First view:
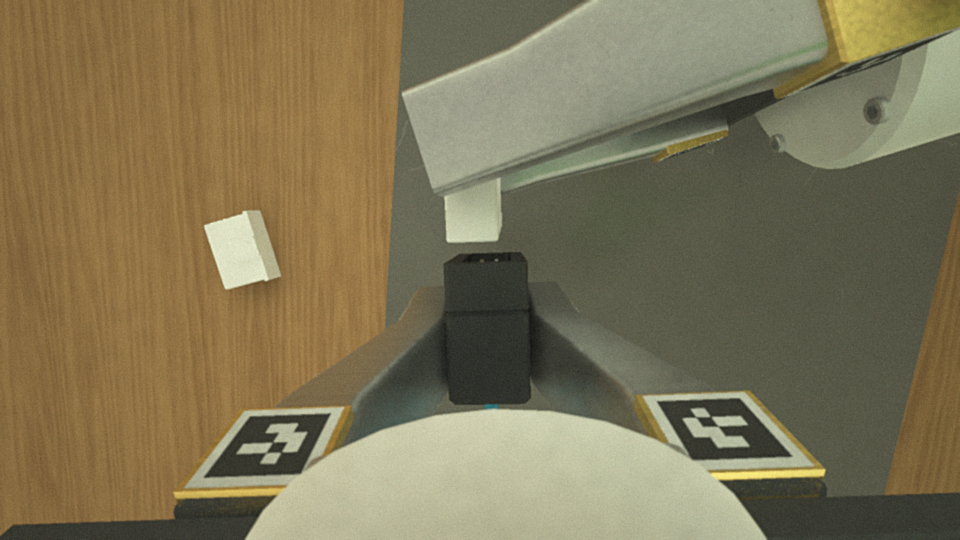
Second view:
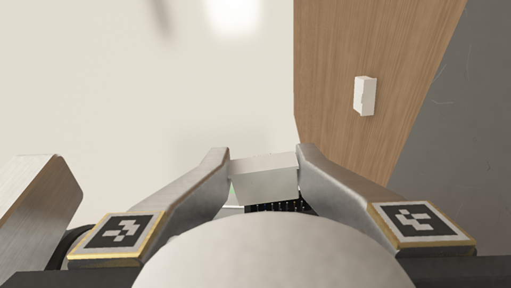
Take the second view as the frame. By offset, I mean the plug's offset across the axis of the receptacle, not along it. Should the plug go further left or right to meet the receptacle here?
right

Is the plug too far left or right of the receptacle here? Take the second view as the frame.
left

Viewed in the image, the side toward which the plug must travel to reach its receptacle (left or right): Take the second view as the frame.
Right

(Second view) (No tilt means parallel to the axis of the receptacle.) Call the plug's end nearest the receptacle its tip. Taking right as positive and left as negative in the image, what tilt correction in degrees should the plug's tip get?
-5.6°

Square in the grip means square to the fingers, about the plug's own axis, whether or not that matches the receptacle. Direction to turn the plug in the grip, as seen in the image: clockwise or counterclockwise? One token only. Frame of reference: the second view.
clockwise

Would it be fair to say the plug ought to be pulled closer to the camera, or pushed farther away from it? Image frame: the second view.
pulled

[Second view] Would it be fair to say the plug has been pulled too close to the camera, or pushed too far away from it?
pushed
